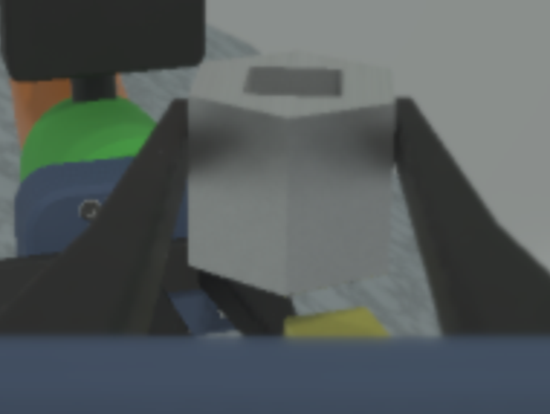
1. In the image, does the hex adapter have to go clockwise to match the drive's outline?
No.
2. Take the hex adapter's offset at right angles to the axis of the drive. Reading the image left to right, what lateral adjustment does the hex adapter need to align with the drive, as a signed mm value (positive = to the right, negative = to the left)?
+7 mm
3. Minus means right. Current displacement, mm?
7 mm
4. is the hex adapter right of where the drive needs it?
no
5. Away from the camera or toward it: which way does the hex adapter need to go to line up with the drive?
toward
